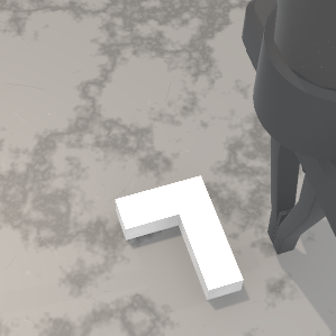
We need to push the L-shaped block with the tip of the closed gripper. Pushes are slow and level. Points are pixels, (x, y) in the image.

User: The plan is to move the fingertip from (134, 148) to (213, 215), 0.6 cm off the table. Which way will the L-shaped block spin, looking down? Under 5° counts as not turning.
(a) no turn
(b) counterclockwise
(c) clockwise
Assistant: c
